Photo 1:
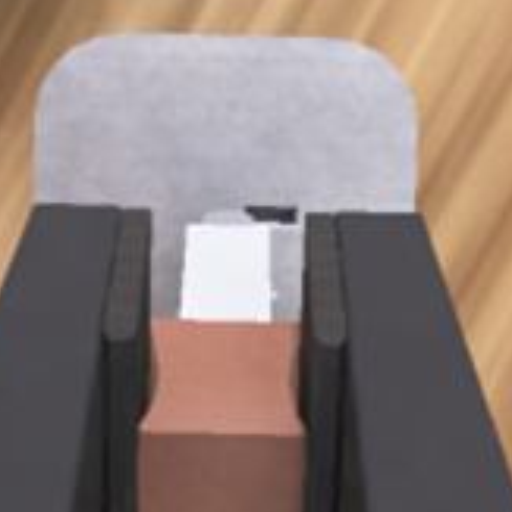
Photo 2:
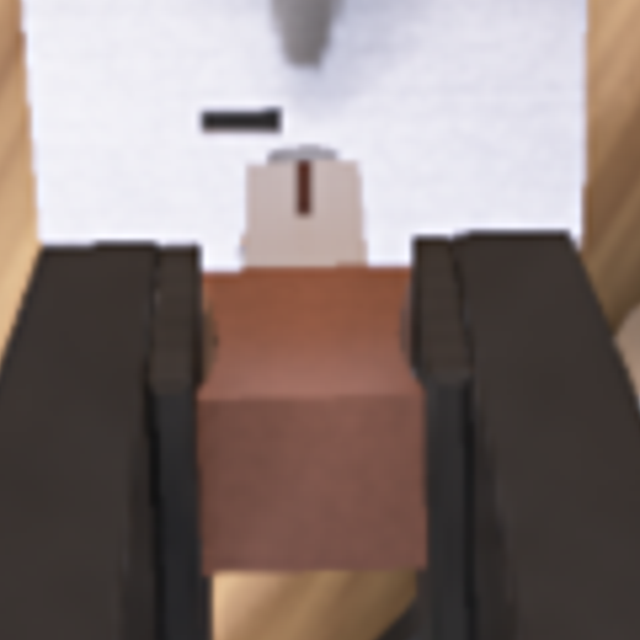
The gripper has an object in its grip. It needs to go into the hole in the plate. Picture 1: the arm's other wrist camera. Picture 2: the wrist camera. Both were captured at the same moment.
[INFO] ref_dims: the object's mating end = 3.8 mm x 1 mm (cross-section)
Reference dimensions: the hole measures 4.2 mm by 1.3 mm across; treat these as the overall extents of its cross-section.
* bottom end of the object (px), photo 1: (228, 213)
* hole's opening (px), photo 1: (270, 215)
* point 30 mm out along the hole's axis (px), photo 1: (287, 260)
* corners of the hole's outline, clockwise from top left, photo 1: (244, 206), (297, 207), (297, 224), (244, 223)
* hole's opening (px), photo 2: (240, 122)
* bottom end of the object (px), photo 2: (302, 149)
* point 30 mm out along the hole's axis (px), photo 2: (229, 463)
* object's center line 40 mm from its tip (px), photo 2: (310, 432)
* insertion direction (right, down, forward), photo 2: [-0.01, -0.50, 0.87]
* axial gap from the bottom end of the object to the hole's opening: 2 mm
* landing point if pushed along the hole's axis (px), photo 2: (303, 125)
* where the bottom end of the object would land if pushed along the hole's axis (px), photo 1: (227, 210)
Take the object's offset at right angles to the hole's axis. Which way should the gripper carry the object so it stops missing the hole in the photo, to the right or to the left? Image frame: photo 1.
It should carry it to the right.
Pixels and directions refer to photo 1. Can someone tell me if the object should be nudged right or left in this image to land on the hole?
It should be nudged right.
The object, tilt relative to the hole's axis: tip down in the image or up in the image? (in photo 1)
up
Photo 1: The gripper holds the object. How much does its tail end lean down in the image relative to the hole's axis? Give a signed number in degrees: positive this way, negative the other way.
15
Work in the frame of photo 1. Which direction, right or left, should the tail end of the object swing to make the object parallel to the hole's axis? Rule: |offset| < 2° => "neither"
neither
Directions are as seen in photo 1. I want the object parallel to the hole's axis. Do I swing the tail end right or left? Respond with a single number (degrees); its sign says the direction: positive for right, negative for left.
1
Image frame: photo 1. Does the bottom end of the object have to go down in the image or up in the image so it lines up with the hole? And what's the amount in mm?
0 mm
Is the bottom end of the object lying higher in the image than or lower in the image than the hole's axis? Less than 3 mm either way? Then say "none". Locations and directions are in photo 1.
none
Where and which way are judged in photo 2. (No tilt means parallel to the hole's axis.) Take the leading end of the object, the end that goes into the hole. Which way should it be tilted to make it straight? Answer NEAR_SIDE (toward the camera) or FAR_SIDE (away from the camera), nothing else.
NEAR_SIDE
